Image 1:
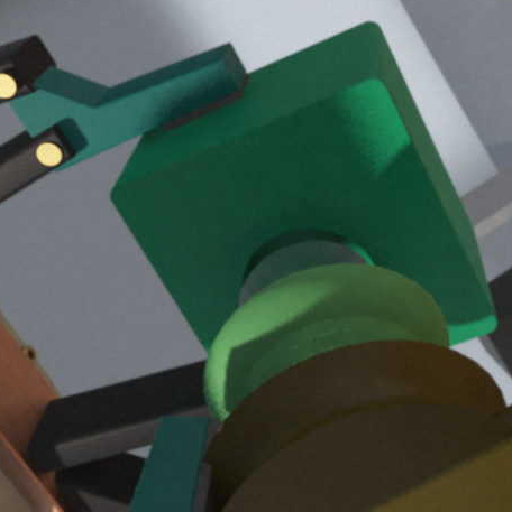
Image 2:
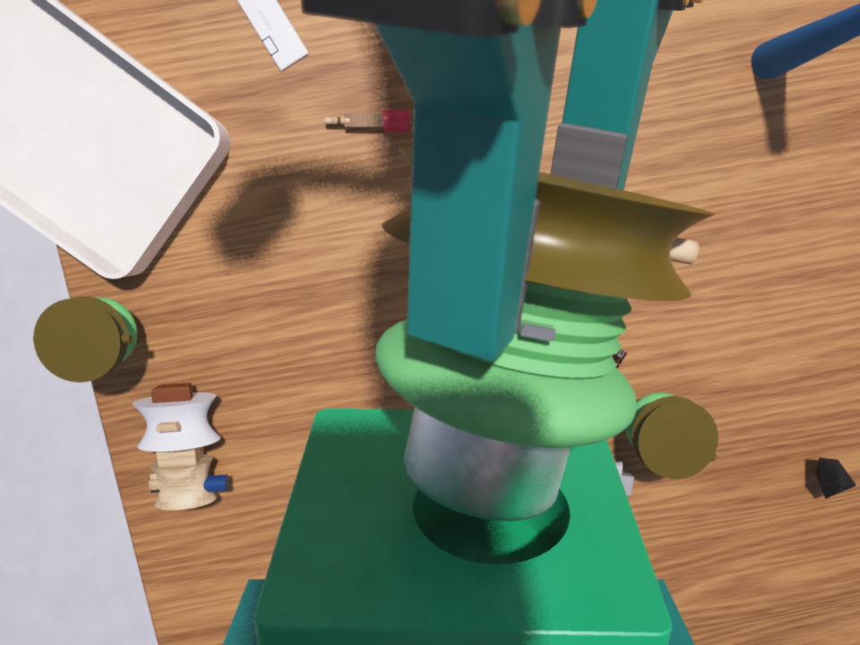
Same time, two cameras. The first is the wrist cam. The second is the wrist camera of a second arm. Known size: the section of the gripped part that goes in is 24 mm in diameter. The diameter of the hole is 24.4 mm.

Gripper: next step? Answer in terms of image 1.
Tilt the gripped part's tail end 15 degrees left and 5 degrees toward the camera, pivoting on its tip. Move the gripped part 1 mm right and 2 mm away from the camera. Then slide it straight in.
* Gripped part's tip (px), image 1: (306, 294)
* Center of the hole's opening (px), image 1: (310, 288)
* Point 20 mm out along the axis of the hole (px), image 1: (305, 361)
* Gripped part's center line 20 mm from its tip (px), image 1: (333, 379)
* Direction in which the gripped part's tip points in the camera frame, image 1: [-0.23, -0.46, 0.86]
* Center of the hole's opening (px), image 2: (490, 506)
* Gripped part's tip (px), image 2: (478, 479)
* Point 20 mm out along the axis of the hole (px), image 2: (496, 396)
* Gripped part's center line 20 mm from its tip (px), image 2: (508, 358)
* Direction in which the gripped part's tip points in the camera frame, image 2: [-0.20, 0.95, 0.26]
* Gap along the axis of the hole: 5 mm
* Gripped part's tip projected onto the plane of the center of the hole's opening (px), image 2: (477, 504)
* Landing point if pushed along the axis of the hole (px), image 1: (307, 278)

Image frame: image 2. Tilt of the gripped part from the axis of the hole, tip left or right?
Left

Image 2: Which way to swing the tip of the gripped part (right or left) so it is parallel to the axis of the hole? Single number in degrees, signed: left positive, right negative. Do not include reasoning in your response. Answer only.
-10
